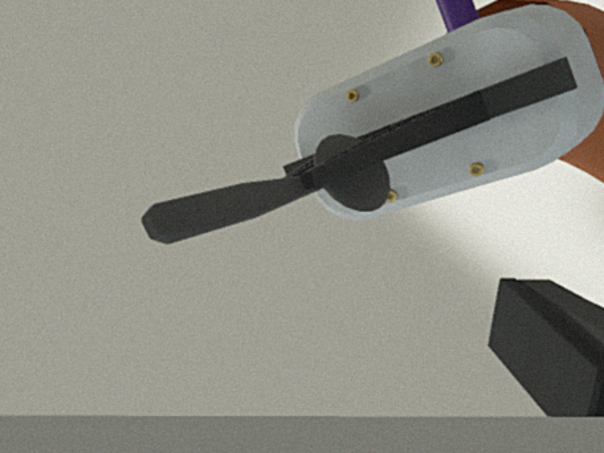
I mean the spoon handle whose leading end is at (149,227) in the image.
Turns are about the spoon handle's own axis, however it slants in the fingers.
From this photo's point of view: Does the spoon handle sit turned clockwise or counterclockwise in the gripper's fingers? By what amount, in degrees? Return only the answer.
11.9° counterclockwise
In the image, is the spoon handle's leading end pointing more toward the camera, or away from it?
Toward
